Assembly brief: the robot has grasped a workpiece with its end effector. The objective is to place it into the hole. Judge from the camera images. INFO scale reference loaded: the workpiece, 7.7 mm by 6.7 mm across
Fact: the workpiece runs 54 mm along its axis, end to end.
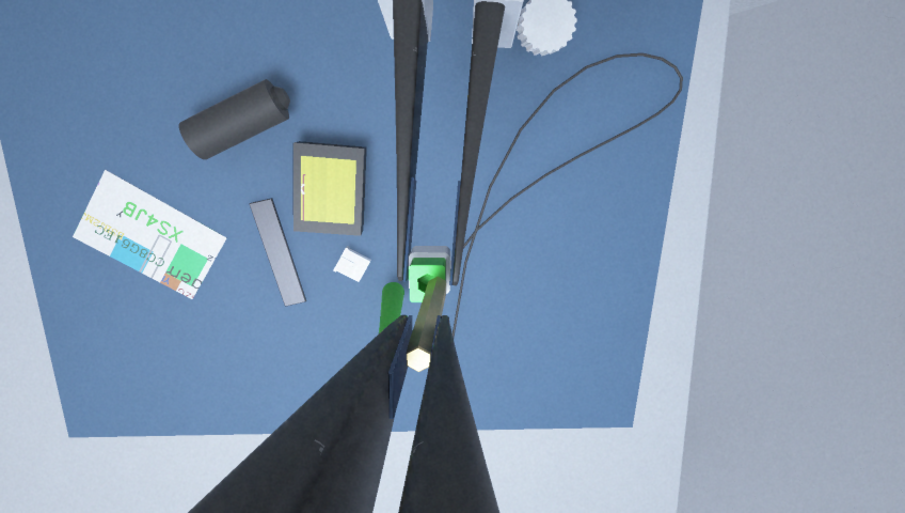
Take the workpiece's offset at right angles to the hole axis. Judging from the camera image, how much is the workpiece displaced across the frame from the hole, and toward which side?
3.9 mm toward the right

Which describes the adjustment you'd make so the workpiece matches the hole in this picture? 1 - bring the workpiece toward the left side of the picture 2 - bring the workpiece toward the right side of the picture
1

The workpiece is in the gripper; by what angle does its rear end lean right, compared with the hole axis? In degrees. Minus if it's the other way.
-2

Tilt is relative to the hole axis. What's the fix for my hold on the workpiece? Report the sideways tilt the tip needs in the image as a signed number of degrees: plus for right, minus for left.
-2°
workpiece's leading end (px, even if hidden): [437, 285]
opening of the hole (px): [427, 284]
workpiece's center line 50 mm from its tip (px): [420, 351]
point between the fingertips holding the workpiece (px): [425, 332]
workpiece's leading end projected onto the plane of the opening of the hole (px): [437, 285]
